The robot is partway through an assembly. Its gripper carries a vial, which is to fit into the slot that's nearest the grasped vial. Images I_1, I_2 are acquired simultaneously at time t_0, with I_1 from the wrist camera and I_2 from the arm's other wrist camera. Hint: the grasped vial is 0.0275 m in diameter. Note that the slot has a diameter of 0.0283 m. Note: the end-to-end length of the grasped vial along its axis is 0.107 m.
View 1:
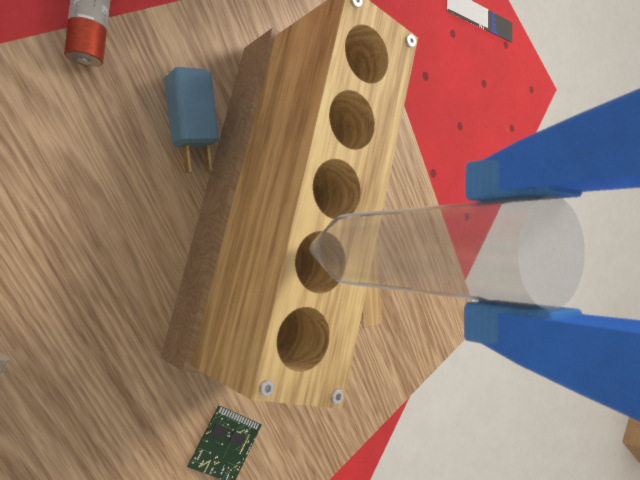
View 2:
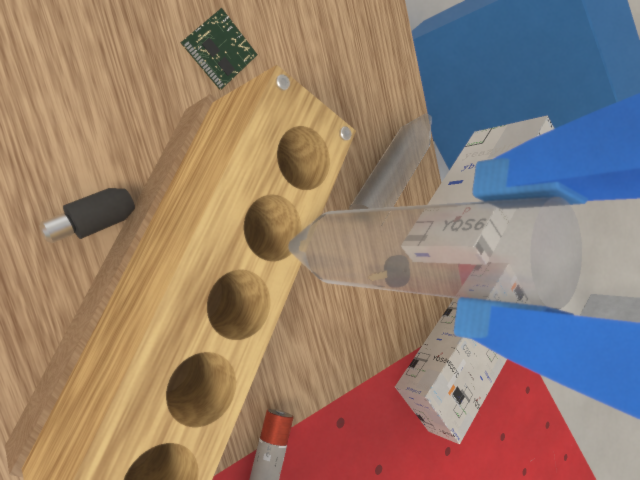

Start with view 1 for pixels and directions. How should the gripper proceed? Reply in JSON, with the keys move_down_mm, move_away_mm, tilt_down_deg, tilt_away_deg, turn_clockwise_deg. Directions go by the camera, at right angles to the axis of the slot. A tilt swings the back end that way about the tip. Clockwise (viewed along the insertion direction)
{"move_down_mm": 6.0, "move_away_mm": 7.9, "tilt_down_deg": 0, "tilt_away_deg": 4, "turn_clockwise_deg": 0}
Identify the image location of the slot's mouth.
(321, 262)
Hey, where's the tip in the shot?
(316, 248)
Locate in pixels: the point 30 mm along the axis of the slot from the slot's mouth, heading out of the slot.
(365, 264)
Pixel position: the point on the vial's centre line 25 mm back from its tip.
(350, 248)
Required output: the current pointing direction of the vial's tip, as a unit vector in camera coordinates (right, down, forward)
[-0.53, 0.01, 0.85]
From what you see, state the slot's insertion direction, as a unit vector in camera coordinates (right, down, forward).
[-0.58, 0.01, 0.81]
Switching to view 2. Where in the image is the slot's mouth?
(273, 228)
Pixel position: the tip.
(295, 246)
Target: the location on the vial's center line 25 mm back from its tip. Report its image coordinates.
(334, 247)
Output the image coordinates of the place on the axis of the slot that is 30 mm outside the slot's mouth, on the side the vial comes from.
(315, 225)
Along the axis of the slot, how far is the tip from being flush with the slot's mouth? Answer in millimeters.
6.9 mm
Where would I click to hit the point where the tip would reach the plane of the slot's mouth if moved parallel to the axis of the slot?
(286, 246)
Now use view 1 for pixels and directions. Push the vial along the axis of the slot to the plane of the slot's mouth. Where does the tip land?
(307, 248)
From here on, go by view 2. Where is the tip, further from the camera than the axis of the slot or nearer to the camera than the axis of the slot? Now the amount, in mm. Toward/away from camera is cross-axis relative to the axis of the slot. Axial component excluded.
6.0 mm further
